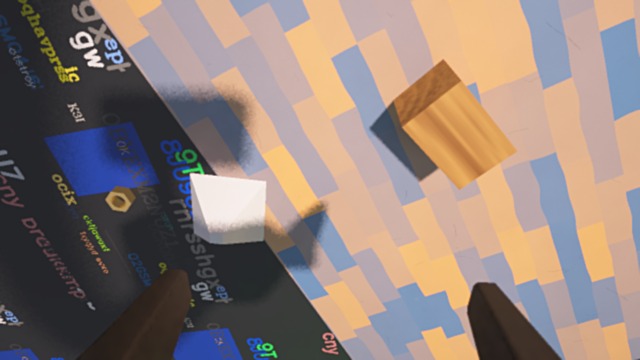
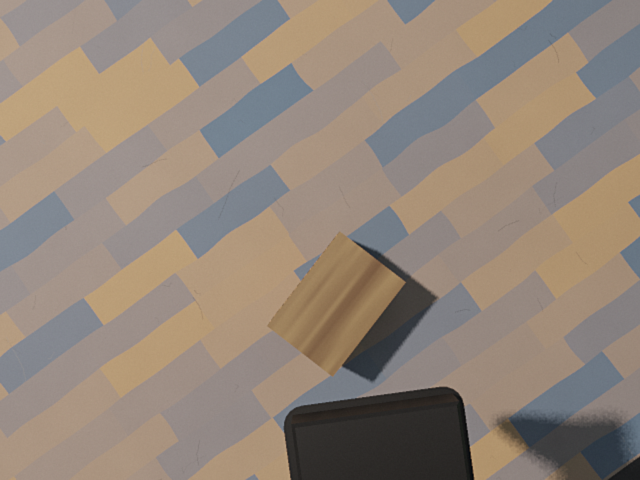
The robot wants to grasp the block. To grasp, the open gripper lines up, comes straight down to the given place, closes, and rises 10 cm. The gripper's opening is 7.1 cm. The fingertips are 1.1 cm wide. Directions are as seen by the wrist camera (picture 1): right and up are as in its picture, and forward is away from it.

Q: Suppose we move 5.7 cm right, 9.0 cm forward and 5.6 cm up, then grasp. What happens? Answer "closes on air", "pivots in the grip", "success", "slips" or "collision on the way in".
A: success
